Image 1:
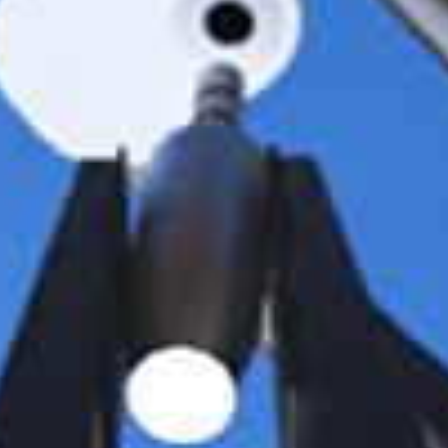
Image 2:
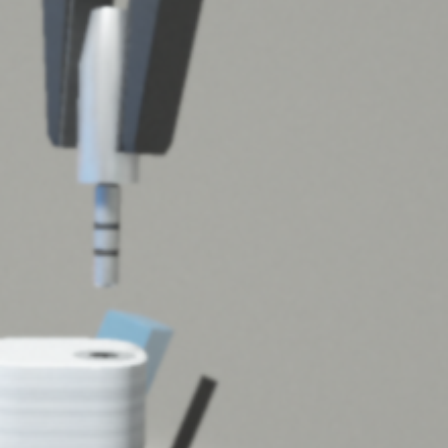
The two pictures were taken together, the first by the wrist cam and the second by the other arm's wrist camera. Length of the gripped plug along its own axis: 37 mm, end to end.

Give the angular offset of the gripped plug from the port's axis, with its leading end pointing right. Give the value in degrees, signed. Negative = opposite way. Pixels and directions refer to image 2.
0
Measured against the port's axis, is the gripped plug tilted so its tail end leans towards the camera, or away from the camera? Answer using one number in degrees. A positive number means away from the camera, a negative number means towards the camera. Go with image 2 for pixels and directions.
0
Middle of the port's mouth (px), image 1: [229, 22]
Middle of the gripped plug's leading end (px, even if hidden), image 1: [221, 80]
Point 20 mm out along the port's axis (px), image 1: [212, 156]
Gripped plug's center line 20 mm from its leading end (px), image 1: [202, 229]
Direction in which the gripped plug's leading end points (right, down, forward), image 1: [0.07, -0.28, 0.96]
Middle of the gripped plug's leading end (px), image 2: [105, 286]
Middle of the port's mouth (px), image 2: [103, 355]
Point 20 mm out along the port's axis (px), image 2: [106, 208]
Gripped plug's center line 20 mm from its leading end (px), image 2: [109, 138]
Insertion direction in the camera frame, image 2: [-0.02, 1.00, 0.06]
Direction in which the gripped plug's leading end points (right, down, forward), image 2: [-0.02, 1.00, 0.05]
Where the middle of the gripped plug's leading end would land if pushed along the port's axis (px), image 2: [104, 355]
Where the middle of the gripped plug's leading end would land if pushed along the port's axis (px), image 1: [229, 22]
